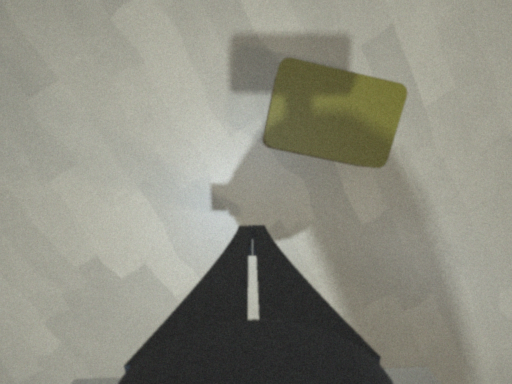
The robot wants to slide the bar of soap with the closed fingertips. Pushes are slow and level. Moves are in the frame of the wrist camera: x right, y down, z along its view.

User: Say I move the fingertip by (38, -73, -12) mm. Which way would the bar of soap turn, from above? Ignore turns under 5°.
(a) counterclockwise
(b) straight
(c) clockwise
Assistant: c
